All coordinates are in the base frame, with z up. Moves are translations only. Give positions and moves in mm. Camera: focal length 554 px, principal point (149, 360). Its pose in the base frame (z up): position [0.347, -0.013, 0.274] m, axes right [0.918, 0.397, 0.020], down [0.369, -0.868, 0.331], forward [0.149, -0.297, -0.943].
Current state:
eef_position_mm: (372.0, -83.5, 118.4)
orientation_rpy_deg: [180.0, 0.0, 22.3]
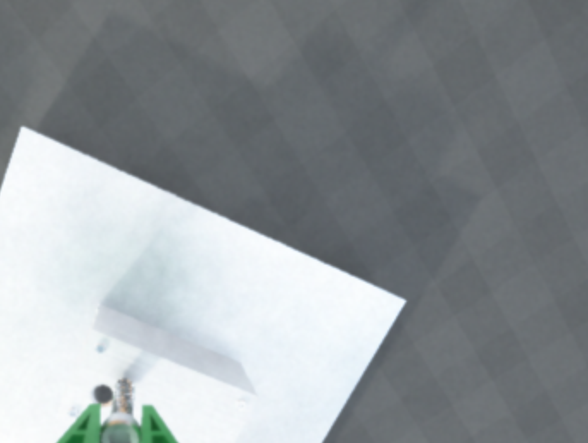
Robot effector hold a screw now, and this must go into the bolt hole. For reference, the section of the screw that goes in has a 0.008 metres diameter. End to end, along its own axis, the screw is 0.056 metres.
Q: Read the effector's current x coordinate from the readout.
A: 372.0 mm
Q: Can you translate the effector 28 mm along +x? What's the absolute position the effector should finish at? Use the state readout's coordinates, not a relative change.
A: (400.0, -83.5, 118.4)
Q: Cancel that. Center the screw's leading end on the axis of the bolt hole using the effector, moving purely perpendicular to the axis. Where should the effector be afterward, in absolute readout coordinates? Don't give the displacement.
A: (366.0, -90.8, 118.4)
